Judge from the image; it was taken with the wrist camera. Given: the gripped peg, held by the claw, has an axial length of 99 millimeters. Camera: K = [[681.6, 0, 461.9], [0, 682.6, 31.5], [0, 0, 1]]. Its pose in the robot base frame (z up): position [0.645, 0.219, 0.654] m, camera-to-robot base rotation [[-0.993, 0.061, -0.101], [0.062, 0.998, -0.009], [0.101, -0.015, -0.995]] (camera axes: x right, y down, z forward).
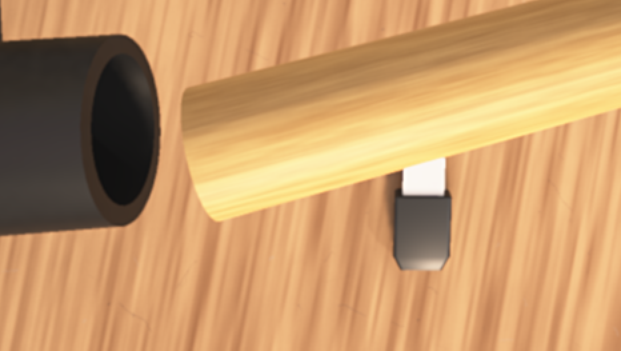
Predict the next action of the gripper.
Swing the gripped peg's rear end 11.1° down in the image and 3.0° toward the camera, pivoting on its tip. Move the gripped peg 4 mm up in the image and 7 mm away from the camera. Then slide it straight in.

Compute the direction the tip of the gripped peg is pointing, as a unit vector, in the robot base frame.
[0.98, 0.19, 0.05]

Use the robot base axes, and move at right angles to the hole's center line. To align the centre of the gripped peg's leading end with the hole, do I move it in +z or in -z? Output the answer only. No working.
-z

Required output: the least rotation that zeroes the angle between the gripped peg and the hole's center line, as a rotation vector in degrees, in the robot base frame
[0, 4, -11]

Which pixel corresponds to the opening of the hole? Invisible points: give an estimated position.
(126, 128)

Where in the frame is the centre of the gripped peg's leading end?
(204, 153)

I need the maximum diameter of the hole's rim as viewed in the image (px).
152

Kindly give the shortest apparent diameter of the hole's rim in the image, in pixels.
64

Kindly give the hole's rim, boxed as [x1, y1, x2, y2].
[90, 53, 154, 205]

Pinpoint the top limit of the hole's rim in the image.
(125, 53)

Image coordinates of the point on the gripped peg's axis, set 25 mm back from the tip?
(387, 104)

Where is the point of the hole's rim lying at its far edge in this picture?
(154, 127)

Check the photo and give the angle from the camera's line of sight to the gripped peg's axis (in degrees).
76.5

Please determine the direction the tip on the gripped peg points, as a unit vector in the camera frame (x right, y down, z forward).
[-0.96, 0.24, -0.15]

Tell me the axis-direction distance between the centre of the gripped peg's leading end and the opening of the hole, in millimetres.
13

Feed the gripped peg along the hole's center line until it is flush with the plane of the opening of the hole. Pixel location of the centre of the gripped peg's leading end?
(104, 160)

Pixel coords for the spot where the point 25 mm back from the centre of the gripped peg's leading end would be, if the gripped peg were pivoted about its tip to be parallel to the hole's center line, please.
(392, 139)

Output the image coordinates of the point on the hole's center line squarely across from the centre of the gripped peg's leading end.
(218, 122)
